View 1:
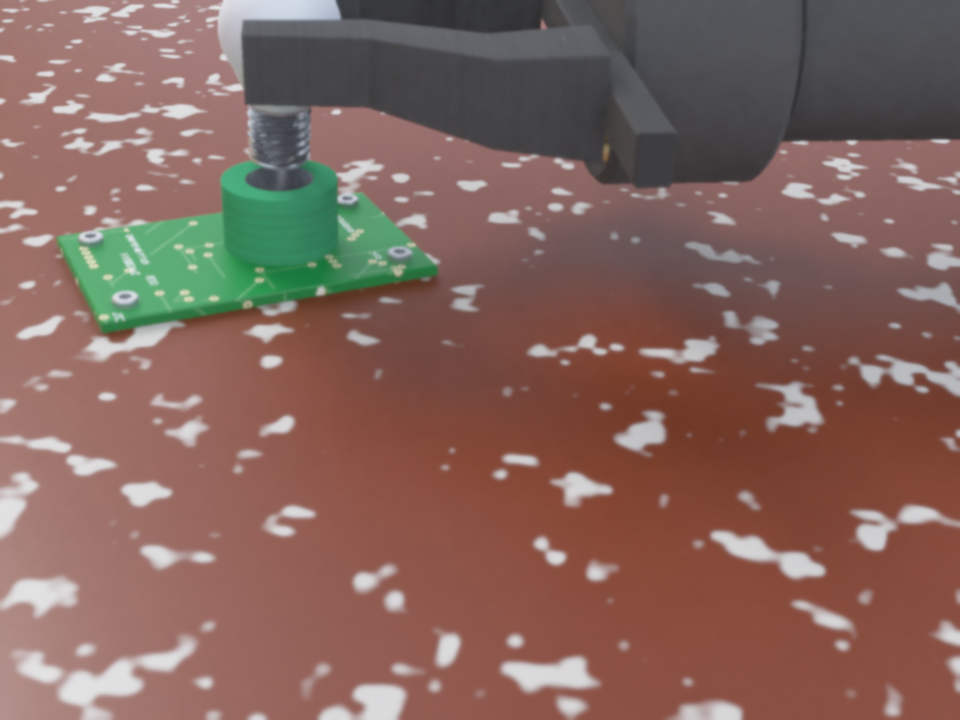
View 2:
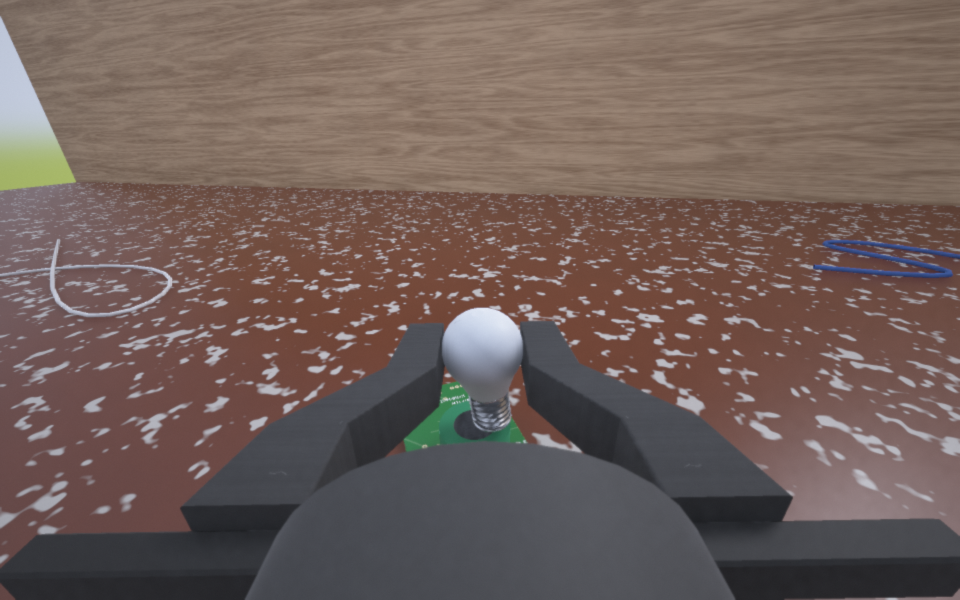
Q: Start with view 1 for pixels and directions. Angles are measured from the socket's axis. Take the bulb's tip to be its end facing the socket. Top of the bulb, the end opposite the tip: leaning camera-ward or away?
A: Camera-ward
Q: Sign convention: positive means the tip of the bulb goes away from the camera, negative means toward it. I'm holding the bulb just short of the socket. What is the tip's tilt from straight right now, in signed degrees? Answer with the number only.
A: 6
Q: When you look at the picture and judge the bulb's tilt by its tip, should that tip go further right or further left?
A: The tip should go further right.
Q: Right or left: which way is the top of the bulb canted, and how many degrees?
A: Right, 2 degrees
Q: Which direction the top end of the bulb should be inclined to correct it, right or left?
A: It should be inclined to the left.
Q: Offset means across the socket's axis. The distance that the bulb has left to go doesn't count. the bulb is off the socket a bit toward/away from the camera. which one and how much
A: away, 5.4 mm
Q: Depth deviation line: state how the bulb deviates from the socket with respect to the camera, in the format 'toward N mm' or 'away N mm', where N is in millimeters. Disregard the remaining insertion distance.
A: away 5.4 mm
